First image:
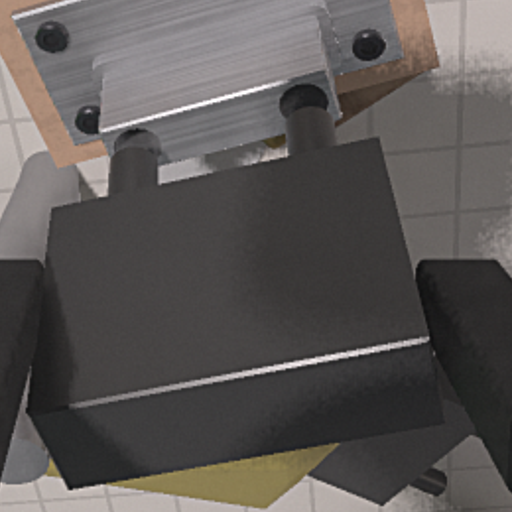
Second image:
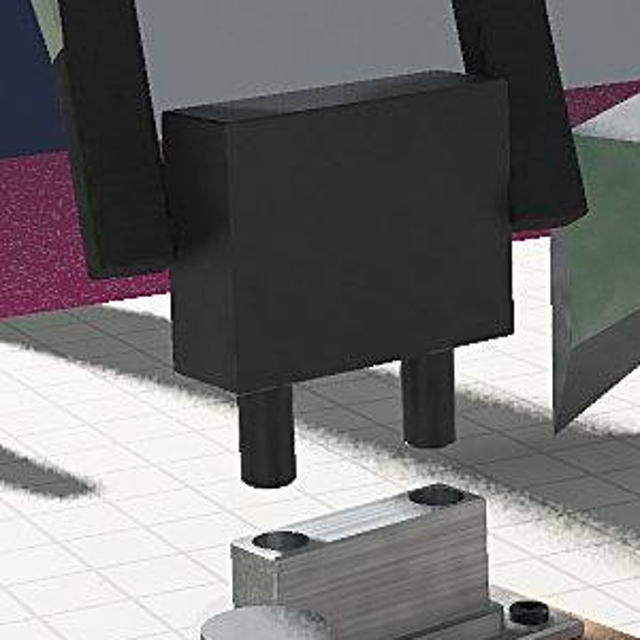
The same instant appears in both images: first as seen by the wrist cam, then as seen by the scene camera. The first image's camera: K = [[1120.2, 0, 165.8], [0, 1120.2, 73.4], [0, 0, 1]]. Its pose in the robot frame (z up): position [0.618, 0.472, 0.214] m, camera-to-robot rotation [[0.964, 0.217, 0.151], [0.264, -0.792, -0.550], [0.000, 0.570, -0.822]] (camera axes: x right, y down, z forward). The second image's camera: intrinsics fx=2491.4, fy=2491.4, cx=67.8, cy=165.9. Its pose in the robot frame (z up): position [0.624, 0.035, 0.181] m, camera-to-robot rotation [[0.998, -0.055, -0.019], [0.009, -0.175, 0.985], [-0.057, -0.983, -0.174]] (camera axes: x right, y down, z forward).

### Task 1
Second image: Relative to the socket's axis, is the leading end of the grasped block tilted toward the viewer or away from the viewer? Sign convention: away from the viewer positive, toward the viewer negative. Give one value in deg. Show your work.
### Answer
If it were straight, the grasped block would be seen about 73° from end-on
It's seen about 73° from end-on
Its rear end leans 73 - 73 = 0°
Answer: 0

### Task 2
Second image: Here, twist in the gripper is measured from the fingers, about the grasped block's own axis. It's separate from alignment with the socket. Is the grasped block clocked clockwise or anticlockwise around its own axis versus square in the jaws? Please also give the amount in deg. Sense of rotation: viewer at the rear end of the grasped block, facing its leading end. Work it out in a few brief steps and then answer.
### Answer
Across its leading end, its midline runs from (246, 487) to (449, 437)
Square in the fingers, that would run from (230, 478) to (468, 446)
So it's rolled about 16° anticlockwise
Answer: 16° anticlockwise

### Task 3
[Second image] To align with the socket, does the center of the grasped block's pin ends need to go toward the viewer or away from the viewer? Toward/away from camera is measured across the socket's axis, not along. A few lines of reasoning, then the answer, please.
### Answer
The second image: leading end at (350, 462), socket at (360, 518)
The first image: leading end at (220, 144), socket at (219, 126)
Let g be the gap along the axis, d the offset away from the second image's camera, and s the offset to the right in the second image
s ≈ -1.0 mm
In the second image it looks 7.8 mm out along the axis: 0.95 g + 0.31 d = 7.8
In the first image it looks 2.8 mm out along the axis: 0.61 g - 0.72 d + 0.34 s = 2.8
Solving: g = 7.5 mm, d = 2.0 mm
Answer: Toward

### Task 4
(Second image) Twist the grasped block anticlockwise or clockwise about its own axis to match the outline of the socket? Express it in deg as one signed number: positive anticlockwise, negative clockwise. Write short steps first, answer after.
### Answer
Across its leading end, its midline runs from (246, 487) to (449, 437)
Matched to the socket, that would run from (250, 488) to (446, 436)
So it's rolled about 3° clockwise
Answer: 3
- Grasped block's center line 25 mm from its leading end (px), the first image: (227, 258)
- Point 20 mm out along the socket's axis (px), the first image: (224, 209)
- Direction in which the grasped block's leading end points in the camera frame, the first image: [0.00, -0.57, 0.82]
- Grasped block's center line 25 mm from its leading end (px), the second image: (344, 287)
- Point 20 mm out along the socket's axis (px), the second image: (355, 379)
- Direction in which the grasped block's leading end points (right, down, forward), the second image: [0.06, 0.98, 0.17]
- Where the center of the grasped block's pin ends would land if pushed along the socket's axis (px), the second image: (352, 513)
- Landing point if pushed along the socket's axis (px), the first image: (218, 114)

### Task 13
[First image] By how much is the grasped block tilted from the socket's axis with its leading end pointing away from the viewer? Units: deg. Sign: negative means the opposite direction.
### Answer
0

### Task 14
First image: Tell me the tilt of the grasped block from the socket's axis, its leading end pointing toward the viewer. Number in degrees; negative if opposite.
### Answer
0
